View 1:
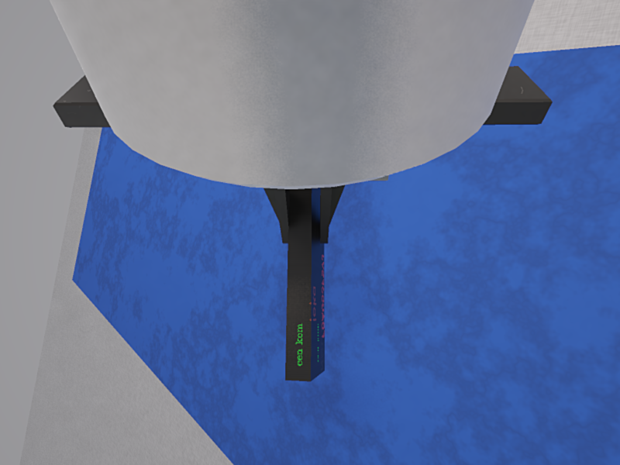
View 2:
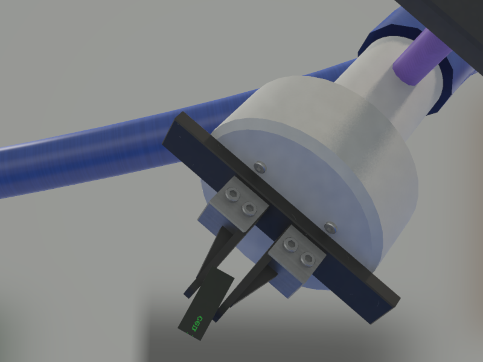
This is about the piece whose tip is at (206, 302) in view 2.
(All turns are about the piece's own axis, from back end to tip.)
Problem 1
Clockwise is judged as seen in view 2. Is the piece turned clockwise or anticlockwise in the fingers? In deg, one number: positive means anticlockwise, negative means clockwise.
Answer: +12.1
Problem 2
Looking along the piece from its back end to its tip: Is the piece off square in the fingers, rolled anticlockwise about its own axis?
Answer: no
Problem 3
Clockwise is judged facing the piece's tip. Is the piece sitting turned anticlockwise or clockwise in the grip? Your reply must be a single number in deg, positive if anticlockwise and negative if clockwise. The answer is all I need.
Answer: +12.1
